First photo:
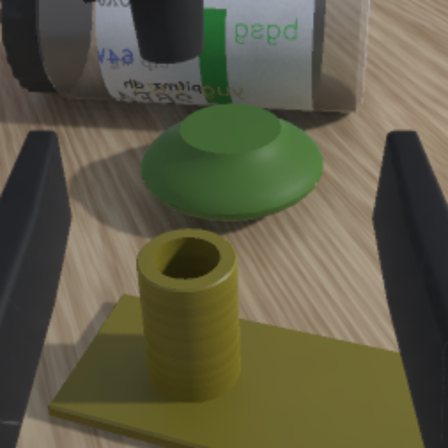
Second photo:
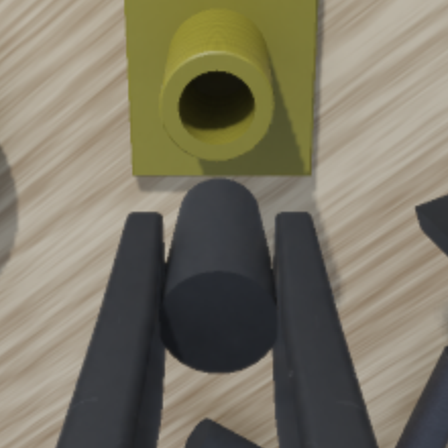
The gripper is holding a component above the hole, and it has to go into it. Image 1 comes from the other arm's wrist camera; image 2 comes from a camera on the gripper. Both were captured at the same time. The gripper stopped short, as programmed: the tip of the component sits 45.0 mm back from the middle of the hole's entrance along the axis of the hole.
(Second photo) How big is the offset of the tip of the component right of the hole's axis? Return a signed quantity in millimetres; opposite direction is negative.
1

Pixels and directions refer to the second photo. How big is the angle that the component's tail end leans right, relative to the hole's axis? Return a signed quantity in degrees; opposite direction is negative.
0.3

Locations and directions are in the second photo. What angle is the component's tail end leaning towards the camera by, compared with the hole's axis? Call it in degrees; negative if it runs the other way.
-1.7
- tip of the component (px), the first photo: (171, 50)
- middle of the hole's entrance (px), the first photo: (186, 257)
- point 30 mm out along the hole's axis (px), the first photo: (177, 125)
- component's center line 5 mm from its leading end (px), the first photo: (168, 22)
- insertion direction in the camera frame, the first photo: [0.05, 0.84, 0.54]
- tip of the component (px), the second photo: (219, 214)
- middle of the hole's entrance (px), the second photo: (216, 108)
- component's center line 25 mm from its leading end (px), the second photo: (218, 313)
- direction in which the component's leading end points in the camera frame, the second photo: [0.03, -0.49, 0.87]
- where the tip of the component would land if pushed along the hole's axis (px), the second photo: (221, 106)
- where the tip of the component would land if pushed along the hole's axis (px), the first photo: (186, 260)

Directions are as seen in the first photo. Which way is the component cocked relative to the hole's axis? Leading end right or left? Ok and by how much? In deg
right, 1.6 degrees
